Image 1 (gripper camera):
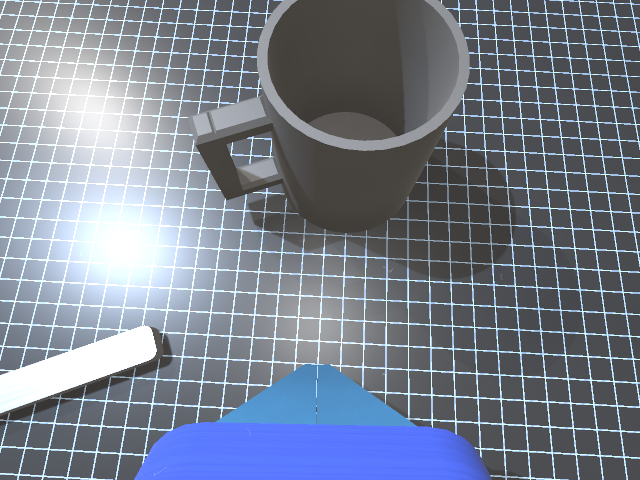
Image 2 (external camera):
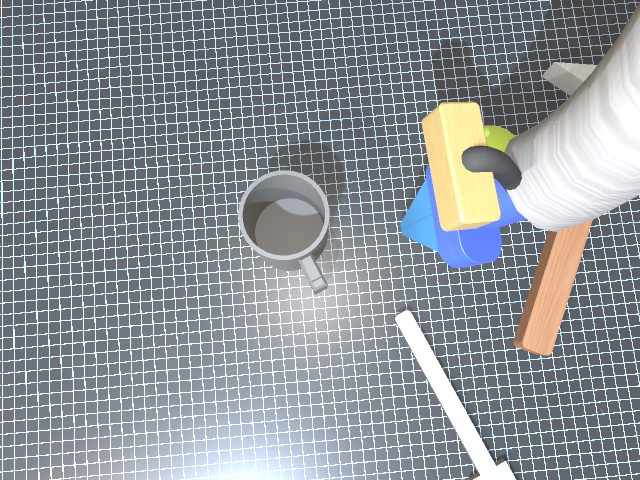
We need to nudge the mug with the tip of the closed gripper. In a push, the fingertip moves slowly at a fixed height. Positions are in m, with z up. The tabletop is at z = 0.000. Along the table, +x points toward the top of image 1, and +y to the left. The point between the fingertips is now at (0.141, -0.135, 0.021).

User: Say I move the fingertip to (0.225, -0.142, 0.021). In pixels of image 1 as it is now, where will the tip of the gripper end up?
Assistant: (333, 182)

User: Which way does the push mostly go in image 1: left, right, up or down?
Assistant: up

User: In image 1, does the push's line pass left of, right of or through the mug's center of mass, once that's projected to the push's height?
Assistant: Through it

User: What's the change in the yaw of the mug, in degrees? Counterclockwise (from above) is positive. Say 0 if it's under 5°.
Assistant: 0
